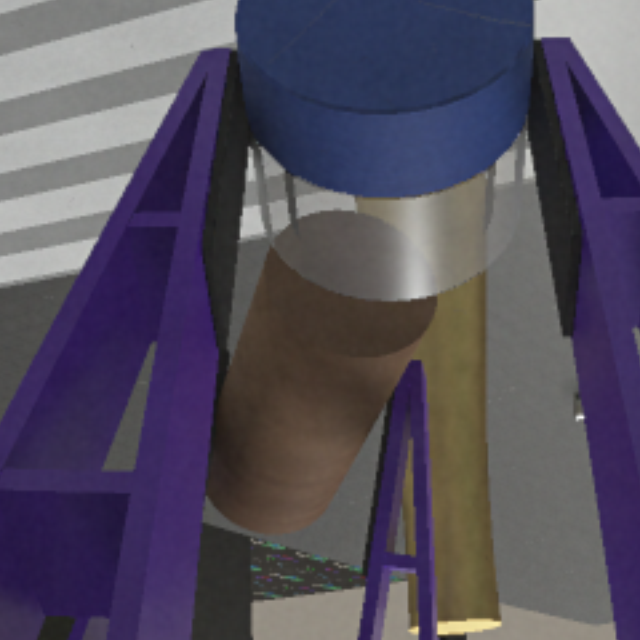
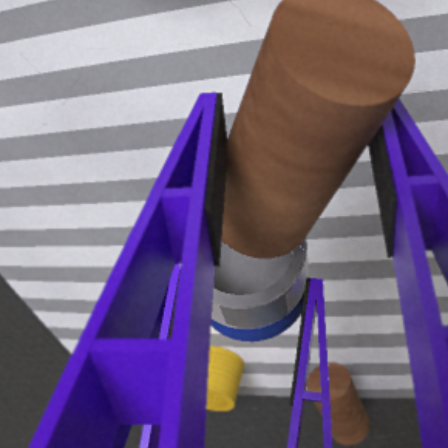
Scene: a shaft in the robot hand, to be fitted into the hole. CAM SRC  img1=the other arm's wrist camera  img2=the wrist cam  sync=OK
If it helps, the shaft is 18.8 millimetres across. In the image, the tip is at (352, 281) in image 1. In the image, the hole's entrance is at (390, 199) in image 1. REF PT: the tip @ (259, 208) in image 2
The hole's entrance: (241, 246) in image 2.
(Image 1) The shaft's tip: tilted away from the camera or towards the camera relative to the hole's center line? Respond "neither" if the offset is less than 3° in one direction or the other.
towards
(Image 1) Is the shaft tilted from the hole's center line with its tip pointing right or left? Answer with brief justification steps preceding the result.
Tip at (352, 281)
30 mm back along its center line: (293, 413)
If it were straight, that would be at (362, 429)
The difference has a component of 67.9 px left
At about 8.07 px/mm, that's 67.9 / 8.07 = 8.4 mm
Its rear end leans asin(8.4 / 30) = 16° that way, so its tip points right
Answer: right
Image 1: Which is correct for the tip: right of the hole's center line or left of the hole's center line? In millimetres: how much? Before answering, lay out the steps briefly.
Tip at (352, 281), hole at (390, 199)
Gap along the axis ≈ 14.5 mm
Pushed straight in, it lands at (345, 188)
Its miss has a component of 44.3 px left
Scale that way ≈ 10.35 px/mm
Offset = 44.3 / 10.35 = 4.3 mm
Answer: 4.3 mm left
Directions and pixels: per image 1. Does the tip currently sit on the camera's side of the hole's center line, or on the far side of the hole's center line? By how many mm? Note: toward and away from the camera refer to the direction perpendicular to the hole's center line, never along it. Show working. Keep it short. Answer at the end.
Image 1: tip at (352, 281), hole at (390, 199)
Image 2: tip at (259, 208), hole at (241, 246)
Let g be the gap along the axis, d the offset away from image 1's camera, and s the offset to the right in image 1
s ≈ -4.3 mm
In image 1 it looks 8.5 mm out along the axis: 0.67 g - 0.74 d - 0.02 s = 8.5
In image 2 it looks 5.6 mm out along the axis: 0.4 g + 0.84 d + 0.37 s = 5.6
Solving: g = 14.4 mm, d = 1.7 mm
Answer: 1.7 mm to the far side
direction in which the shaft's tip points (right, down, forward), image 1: [0.24, -0.67, -0.70]
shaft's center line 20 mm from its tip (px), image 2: (288, 151)
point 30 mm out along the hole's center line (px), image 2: (223, 171)
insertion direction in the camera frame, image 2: [0.03, 0.55, 0.83]
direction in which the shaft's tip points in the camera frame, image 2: [-0.26, 0.55, 0.80]
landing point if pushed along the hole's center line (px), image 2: (265, 241)
